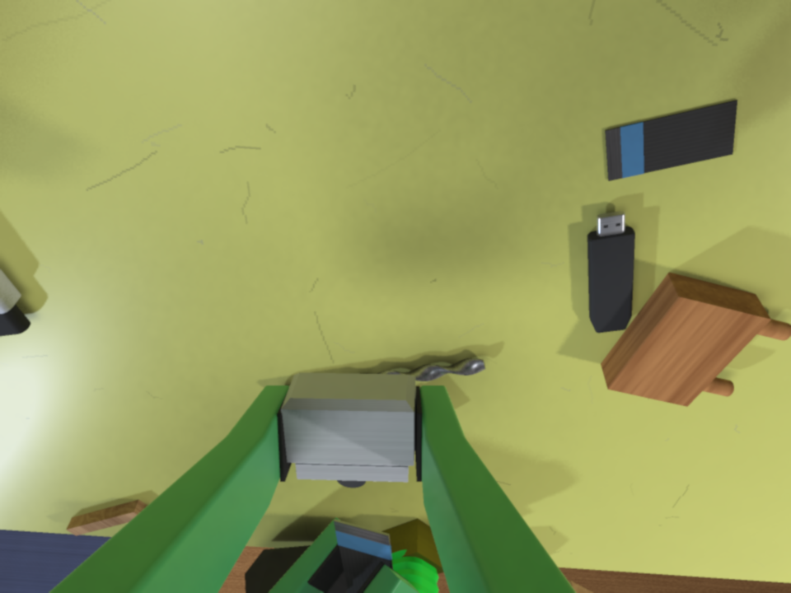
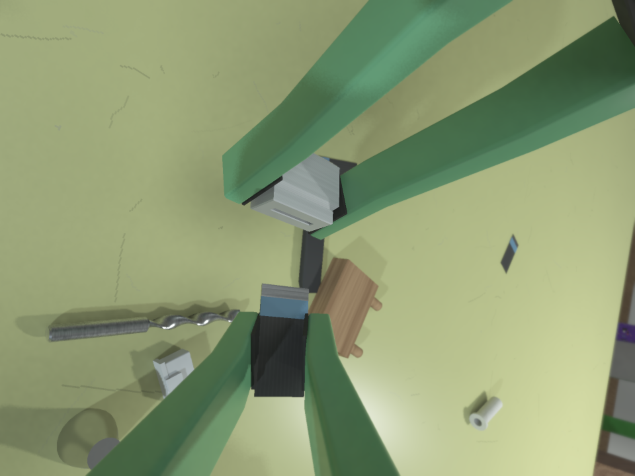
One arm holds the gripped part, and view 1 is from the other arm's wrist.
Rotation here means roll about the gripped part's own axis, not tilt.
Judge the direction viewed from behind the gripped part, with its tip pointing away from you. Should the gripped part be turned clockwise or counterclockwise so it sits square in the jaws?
Counterclockwise
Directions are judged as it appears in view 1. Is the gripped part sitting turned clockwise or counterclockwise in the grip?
Counterclockwise
